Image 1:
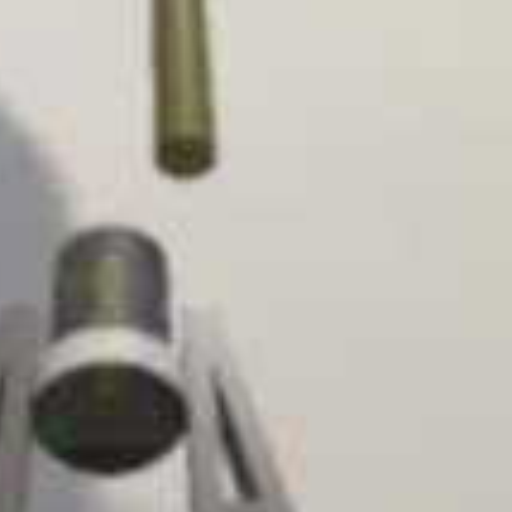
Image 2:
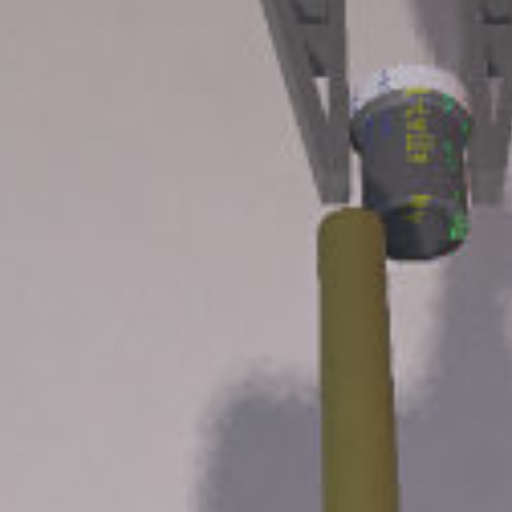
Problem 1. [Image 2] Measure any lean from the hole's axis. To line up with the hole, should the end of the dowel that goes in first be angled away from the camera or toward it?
toward
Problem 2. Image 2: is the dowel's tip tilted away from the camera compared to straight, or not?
yes
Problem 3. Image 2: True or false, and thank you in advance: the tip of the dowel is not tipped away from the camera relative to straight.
False
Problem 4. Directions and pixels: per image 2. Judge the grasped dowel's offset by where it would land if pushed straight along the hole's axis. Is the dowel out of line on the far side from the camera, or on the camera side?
On the camera side, 11 mm.
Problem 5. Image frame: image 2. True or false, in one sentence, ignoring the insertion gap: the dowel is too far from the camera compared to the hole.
False, it is not too far from the camera.
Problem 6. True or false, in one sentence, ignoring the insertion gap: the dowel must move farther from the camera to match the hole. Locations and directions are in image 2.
True, it must move farther from the camera.
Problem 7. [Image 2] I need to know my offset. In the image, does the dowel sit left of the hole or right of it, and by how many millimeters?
Left of it, 9 mm
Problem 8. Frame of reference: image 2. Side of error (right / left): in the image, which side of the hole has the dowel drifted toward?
Left
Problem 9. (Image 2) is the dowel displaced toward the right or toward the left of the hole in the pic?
toward the left
